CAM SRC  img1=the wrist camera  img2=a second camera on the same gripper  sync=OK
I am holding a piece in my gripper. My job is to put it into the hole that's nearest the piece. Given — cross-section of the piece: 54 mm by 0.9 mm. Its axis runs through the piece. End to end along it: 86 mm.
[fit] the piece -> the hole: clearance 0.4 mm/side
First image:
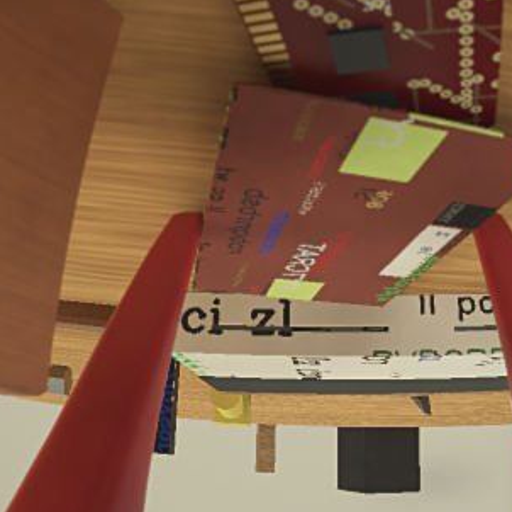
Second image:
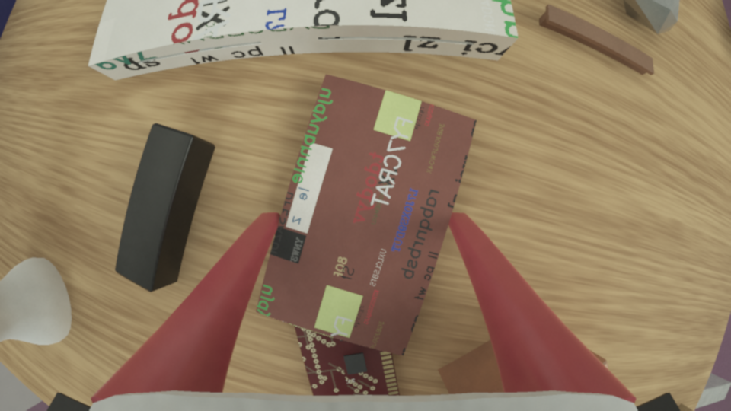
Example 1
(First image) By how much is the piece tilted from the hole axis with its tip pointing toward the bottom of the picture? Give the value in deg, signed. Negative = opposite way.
1
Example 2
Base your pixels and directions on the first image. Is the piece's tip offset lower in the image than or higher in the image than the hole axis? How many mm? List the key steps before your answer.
Tip at (290, 297), hole at (299, 328)
Gap along the axis ≈ 20.0 mm
Pushed straight in, it lands at (295, 316)
Its miss has a component of 12.5 px toward the top of the picture
Scale that way ≈ 3.16 px/mm
Offset = 12.5 / 3.16 = 4.0 mm
Answer: higher, 4.0 mm
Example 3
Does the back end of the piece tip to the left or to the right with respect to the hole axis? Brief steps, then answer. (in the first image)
Tip at (290, 297)
50 mm back along its center line: (344, 220)
If it were straight, that would be at (270, 221)
The difference has a component of 73.9 px to the right
At about 5.11 px/mm, that's 73.9 / 5.11 = 14.5 mm
Its back end leans asin(14.5 / 50) = 17° that way, so its tip points to the left
Answer: right
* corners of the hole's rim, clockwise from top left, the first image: (213, 324), (386, 326), (386, 331), (213, 329)
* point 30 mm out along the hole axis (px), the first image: (291, 300)
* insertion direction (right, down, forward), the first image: [0.00, 0.41, 0.91]
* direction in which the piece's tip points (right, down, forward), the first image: [-0.29, 0.41, 0.86]
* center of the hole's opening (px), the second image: (397, 38)
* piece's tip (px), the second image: (402, 95)
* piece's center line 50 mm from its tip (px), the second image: (358, 238)
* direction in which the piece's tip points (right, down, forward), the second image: [0.29, -0.96, -0.01]
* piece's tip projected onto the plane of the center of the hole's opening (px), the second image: (400, 43)
